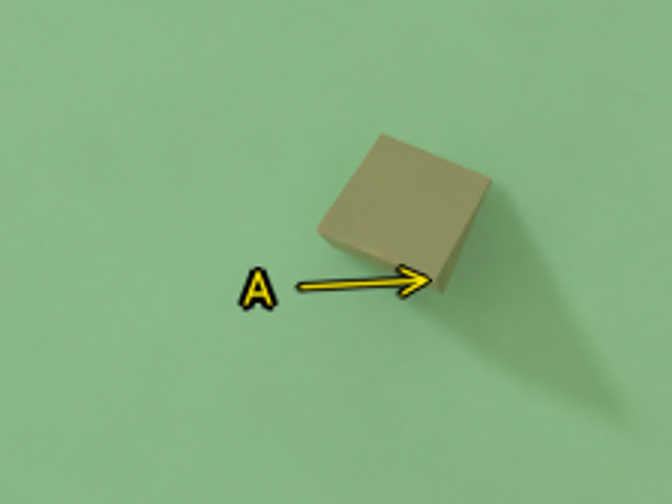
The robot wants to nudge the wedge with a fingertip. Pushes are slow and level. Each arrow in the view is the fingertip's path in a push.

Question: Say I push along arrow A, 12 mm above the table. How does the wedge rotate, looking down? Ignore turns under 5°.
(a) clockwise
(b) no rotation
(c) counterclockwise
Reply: c
